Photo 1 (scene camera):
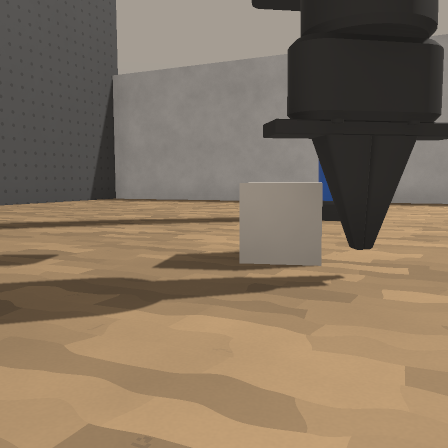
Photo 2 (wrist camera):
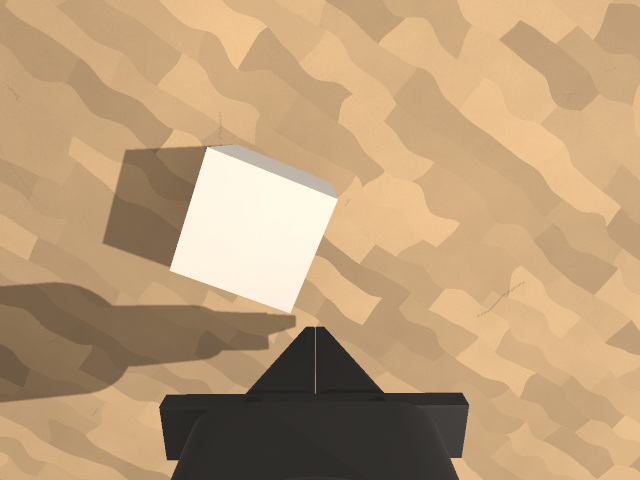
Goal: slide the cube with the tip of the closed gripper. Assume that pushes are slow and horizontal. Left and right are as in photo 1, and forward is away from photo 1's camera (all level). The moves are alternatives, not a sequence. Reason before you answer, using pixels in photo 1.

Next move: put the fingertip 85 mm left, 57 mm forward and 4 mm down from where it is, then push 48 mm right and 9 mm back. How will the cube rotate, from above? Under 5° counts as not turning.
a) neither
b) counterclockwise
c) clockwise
Center of mass: [282, 220]
Path: [181, 241] to [267, 243]
The line of the push goes through the center of mass.
That leaves almost no lever to turn it.
Answer: a

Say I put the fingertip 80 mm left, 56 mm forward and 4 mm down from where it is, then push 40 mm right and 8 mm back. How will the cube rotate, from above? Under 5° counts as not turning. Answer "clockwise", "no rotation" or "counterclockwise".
Center of mass: [282, 220]
Path: [190, 241] to [262, 242]
The line of the push goes through the center of mass.
That leaves almost no lever to turn it.
Answer: no rotation

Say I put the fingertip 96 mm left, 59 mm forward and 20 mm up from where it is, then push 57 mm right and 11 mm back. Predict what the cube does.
Center of mass: [282, 220]
Path: [161, 198] to [263, 199]
The line of the push goes through the center of mass.
That leaves almost no lever to turn it.
Answer: It slides along with almost no turn.

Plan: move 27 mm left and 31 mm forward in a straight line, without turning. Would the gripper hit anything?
Path of the gripper's tip: [360, 248] to [289, 240]
Height above the table: 12 mm to 12 mm
After 21 mm, a finger hits the cube at [322, 182].
Answer: Yes

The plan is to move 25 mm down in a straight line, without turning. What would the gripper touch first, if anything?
Path of the gripper's tip: [360, 248] to [359, 303]
Height above the table: 12 mm to -13 mm
After 13 mm, a finger hits the table at [368, 277].
Answer: The table
